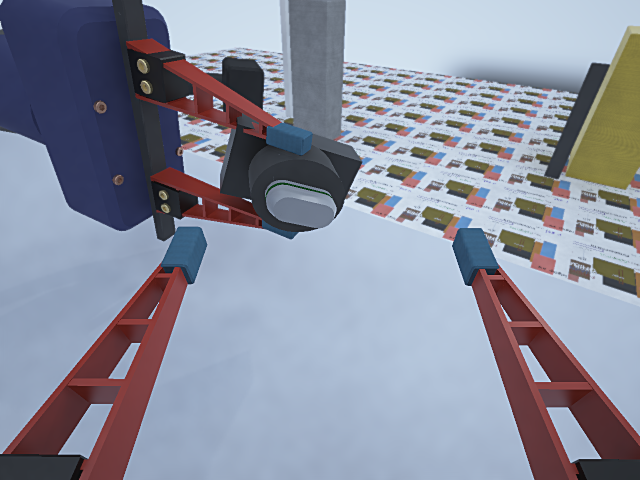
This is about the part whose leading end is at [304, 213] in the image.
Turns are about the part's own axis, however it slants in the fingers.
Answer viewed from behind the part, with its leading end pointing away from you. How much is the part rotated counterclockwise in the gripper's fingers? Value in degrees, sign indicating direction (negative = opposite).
+14
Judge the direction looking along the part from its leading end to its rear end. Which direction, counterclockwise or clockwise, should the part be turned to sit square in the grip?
counterclockwise
